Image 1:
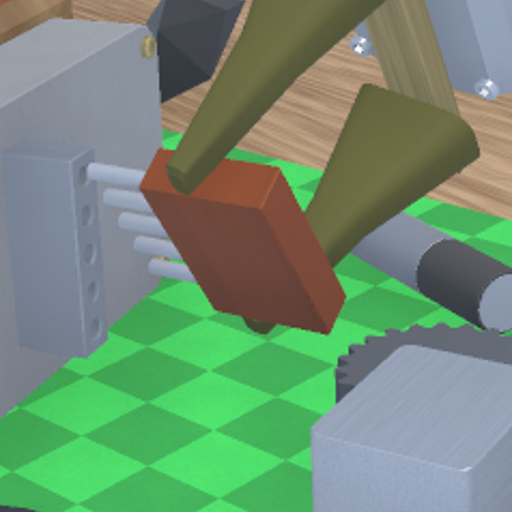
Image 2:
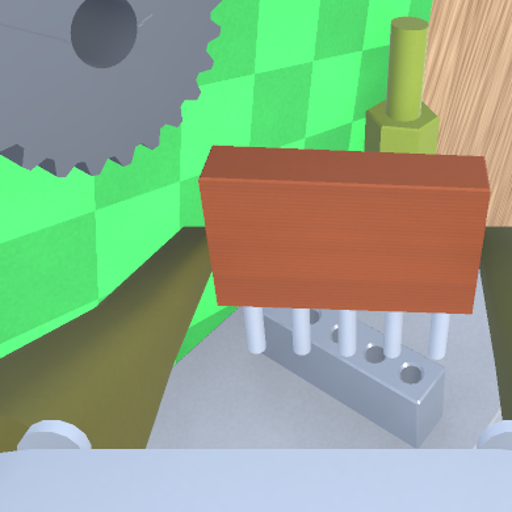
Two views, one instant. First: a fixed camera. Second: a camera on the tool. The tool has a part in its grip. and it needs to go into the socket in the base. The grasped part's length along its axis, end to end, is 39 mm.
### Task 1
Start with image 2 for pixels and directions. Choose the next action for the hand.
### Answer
Swing the part's tail end 4 degrees to the left and 4 degrees nearer to the camera, pivoting on its leading end. Roll it 34 degrees clockwise, as seen from its tail end. Move the part 0.7 mm to the left and 7.6 mm further from the camera. Then slide it straight in.
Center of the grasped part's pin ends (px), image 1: [123, 220]
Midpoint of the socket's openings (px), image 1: [90, 253]
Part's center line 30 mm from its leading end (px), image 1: [260, 246]
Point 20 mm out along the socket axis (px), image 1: [184, 268]
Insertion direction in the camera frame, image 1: [-0.85, -0.12, 0.52]
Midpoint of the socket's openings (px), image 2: [341, 333]
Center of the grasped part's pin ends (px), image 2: [347, 350]
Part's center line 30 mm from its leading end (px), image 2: [347, 217]
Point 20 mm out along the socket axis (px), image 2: [334, 260]
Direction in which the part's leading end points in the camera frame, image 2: [-0.05, 0.80, 0.60]
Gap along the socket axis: 4.8 mm
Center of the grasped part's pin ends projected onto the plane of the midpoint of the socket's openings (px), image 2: [348, 366]
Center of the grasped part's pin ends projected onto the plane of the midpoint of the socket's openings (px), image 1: [101, 217]
